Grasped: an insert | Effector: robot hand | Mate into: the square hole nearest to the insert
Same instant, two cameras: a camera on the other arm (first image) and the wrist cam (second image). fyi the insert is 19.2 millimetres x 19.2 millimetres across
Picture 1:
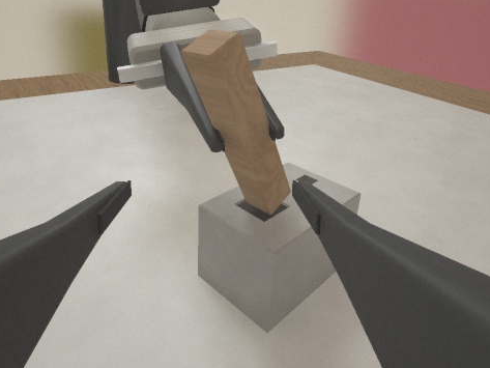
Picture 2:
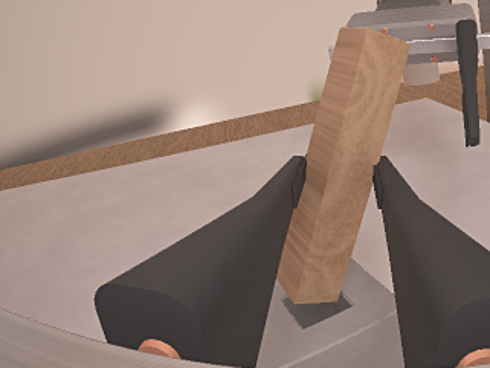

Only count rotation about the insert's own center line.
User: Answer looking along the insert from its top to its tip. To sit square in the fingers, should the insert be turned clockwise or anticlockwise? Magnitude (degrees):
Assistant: clockwise, 30.6 degrees

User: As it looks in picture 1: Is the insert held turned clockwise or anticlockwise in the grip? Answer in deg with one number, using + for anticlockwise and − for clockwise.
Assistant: +30.6

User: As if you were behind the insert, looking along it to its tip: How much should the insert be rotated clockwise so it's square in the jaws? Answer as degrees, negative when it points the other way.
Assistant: +30.6

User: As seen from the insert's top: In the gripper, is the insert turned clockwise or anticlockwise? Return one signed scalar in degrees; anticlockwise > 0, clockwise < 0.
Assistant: +30.6
